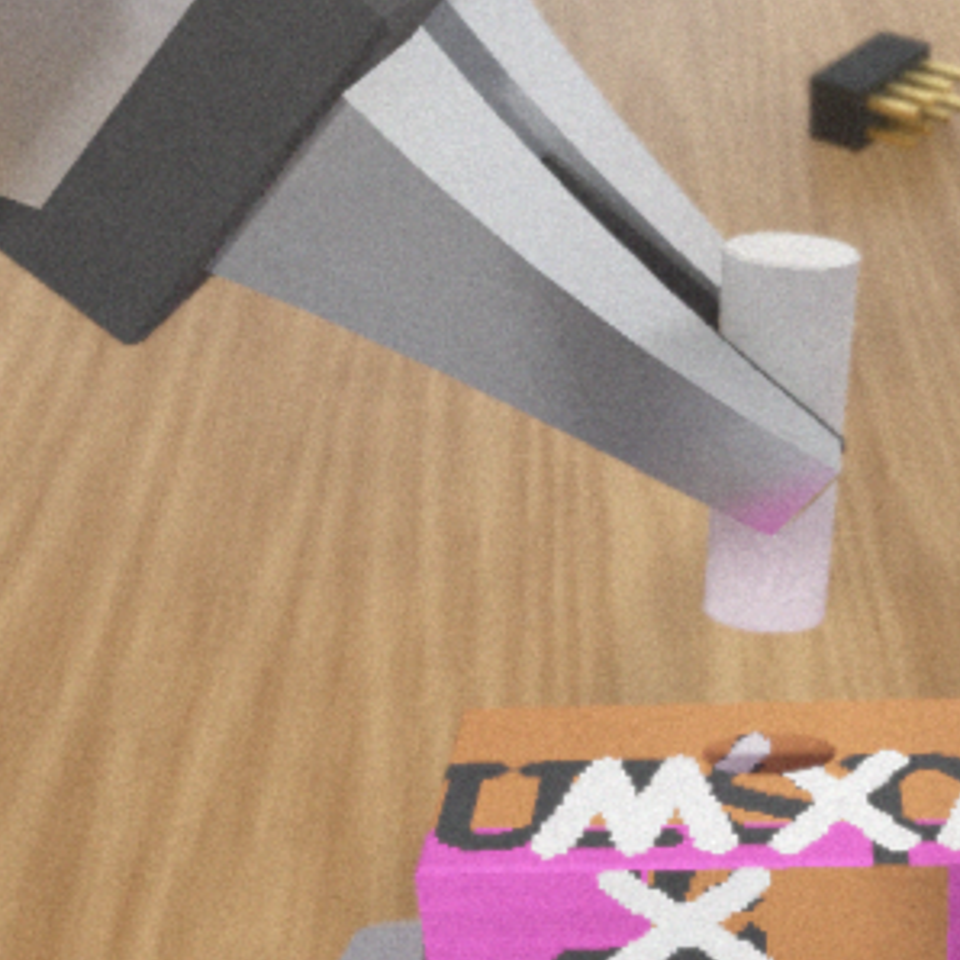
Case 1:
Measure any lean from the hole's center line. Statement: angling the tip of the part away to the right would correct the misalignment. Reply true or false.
true
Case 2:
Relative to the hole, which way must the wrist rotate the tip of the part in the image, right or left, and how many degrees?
Right, 5 degrees
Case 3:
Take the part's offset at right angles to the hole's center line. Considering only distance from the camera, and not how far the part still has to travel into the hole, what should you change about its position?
Move it closer to the camera
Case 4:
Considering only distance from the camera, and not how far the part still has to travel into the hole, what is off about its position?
It is too far from the camera
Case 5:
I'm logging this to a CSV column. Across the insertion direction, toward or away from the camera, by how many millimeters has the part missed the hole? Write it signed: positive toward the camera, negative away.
-10
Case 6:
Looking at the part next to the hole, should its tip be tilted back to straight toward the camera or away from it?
Its tip should be tilted back toward the camera.
